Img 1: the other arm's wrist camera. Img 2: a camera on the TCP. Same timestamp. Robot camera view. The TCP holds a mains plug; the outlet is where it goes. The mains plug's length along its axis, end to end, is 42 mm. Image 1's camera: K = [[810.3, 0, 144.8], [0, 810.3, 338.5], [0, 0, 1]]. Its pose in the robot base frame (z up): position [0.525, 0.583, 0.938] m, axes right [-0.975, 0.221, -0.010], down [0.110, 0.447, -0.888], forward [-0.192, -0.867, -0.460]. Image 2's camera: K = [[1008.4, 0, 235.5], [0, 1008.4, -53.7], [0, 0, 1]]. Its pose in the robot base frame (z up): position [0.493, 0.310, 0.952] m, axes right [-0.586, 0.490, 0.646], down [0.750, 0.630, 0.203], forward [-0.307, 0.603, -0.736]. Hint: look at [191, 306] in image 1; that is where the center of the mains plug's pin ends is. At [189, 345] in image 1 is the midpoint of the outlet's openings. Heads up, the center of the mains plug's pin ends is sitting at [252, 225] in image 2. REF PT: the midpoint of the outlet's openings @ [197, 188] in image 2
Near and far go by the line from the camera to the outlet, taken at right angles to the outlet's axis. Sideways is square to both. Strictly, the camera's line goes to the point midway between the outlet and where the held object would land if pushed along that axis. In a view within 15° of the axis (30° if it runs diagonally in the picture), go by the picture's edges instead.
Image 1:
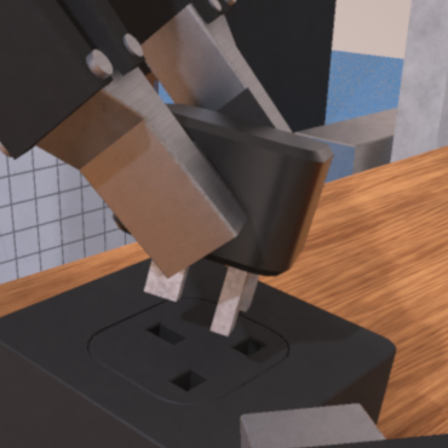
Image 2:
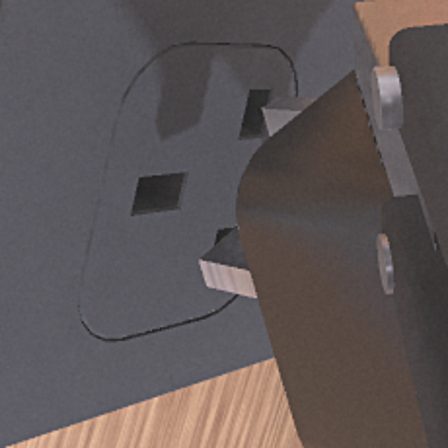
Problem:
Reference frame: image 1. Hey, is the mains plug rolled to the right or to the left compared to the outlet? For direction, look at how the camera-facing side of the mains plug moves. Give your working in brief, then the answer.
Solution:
Across its leading end, its midline runs from [145, 291] to [239, 322]
Matched to the outlet, that would run from [155, 288] to [230, 326]
So it's rolled about 25° to the right
Answer: Right
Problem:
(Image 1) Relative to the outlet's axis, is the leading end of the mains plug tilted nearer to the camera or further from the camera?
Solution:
Nearer
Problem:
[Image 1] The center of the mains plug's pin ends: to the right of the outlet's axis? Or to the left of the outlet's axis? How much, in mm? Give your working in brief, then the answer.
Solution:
Leading end at [191, 306], outlet at [189, 345]
Gap along the axis ≈ 11.1 mm
Pushed straight in, it lands at [187, 347]
Its miss has a component of 1.9 px to the left
Scale that way ≈ 4.19 px/mm
Offset = 1.9 / 4.19 = 0.5 mm
Answer: Left, 0.5 mm
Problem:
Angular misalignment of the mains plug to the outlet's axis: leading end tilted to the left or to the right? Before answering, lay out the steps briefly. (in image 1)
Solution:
Leading end at [191, 306]
30 mm back along its center line: [227, 180]
If it were straight, that would be at [205, 183]
The difference has a component of 22.4 px to the right
At about 4.65 px/mm, that's 22.4 / 4.65 = 4.8 mm
Its tail end leans asin(4.8 / 30) = 9° that way, so its leading end points to the left
Answer: Left
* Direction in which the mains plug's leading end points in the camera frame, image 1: [-0.24, 0.91, 0.34]
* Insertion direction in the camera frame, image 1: [-0.06, 0.85, 0.52]
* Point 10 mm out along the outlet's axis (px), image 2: [247, 214]
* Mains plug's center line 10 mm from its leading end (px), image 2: [310, 235]
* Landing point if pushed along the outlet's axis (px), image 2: [197, 194]
